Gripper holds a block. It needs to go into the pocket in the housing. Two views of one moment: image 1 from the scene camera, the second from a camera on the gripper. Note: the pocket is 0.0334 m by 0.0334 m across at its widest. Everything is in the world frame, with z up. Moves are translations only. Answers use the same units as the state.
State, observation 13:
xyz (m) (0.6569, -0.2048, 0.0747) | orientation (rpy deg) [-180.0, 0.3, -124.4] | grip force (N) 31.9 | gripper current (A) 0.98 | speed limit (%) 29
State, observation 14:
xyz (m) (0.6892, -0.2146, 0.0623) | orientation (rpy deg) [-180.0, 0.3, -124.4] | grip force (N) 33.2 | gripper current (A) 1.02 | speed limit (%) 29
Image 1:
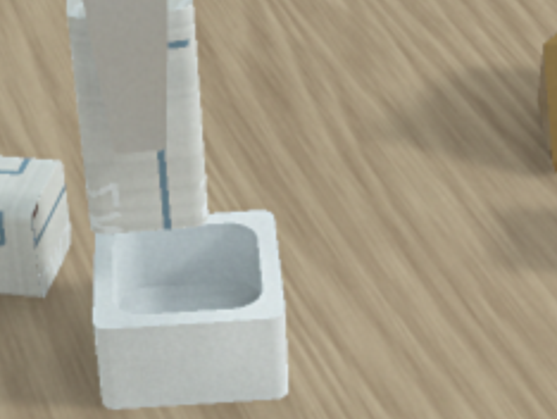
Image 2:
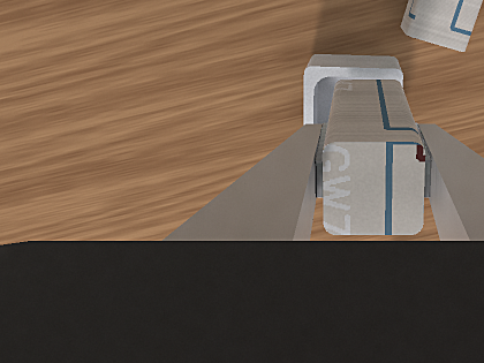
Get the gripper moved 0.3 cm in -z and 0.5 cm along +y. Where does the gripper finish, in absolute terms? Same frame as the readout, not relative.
(0.6892, -0.2096, 0.0593)
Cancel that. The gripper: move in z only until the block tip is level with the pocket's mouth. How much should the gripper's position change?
(0.0000, 0.0000, -0.0152)
